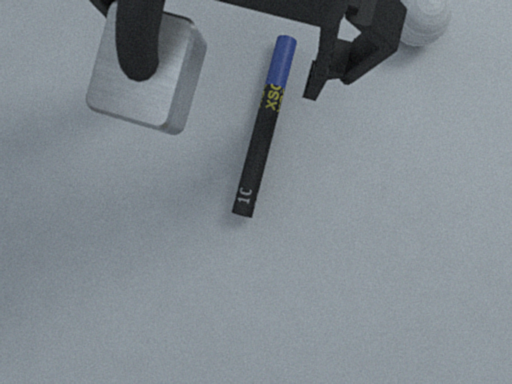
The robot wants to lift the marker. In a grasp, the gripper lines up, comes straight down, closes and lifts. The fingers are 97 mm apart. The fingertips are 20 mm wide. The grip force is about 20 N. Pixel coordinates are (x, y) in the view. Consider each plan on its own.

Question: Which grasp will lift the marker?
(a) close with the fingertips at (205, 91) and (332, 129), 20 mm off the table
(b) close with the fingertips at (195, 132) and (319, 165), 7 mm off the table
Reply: (b)

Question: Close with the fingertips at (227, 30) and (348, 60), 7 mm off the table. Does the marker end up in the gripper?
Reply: Yes

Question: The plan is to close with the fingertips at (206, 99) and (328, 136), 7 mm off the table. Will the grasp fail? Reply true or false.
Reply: false

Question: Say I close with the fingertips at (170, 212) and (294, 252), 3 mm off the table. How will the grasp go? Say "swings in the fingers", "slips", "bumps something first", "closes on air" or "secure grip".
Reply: closes on air

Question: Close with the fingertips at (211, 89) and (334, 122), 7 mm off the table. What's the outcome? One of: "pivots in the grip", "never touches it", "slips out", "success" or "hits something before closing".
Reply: success

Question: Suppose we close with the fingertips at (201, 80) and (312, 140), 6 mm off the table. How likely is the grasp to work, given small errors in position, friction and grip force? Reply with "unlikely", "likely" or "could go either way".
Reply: likely
